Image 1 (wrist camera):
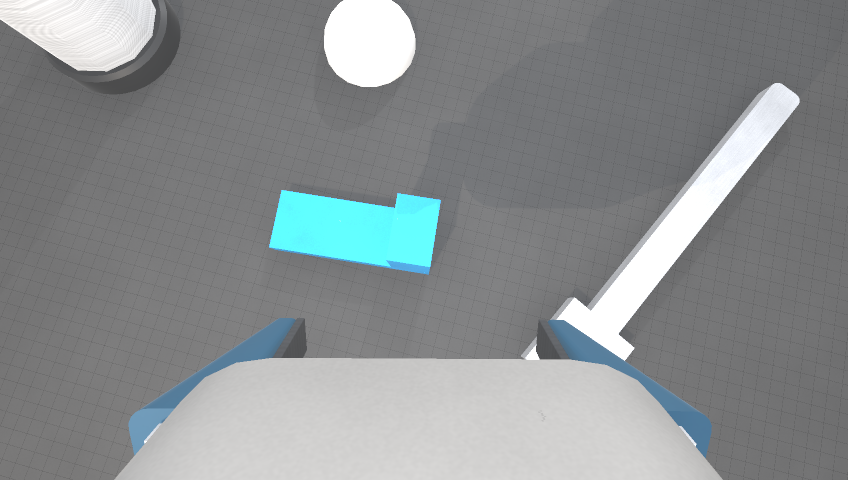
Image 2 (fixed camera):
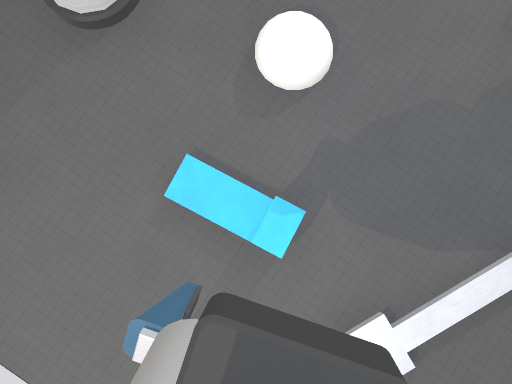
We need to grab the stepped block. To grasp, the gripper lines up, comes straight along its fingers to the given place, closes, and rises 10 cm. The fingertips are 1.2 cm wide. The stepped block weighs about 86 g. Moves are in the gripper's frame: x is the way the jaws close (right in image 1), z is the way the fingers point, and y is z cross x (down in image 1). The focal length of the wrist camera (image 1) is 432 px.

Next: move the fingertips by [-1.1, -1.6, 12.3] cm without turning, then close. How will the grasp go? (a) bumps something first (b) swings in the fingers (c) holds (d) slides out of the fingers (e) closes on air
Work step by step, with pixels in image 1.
Open fingertips: [339, 208] and [467, 209]
Their height above the table: 4.7 cm
Way in: clear.
The fingers overlap it by 0.9 cm from their tips.
Width at the pads: 2.6 cm
Once gripped, the pads press on it head-on.
Weight: about 86 g
Center of mass: [378, 233]
The pads can hold that.
Answer: c

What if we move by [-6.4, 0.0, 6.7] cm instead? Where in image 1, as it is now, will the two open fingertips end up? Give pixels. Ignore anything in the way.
[208, 264] and [366, 265]

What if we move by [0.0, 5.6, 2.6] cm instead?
[331, 424] and [510, 425]

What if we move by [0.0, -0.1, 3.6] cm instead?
[329, 289] and [514, 290]

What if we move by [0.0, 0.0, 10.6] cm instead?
[355, 242] and [488, 243]

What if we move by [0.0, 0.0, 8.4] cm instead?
[349, 254] and [495, 255]

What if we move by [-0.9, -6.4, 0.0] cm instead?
[258, 130] and [522, 132]

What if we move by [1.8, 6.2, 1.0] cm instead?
[370, 467] and [564, 468]

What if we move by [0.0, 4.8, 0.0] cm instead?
[315, 456] and [526, 457]
